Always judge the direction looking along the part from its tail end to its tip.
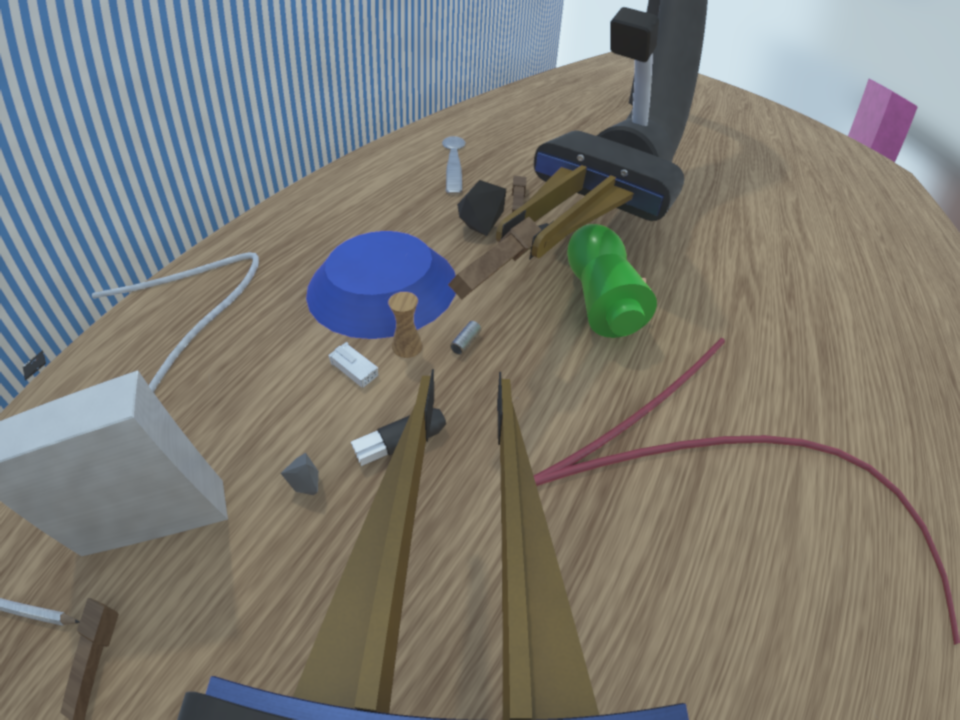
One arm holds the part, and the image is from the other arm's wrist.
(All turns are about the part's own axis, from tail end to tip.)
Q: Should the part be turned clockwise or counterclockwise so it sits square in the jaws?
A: Clockwise
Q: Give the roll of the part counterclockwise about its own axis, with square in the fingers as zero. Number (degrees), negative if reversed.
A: 31
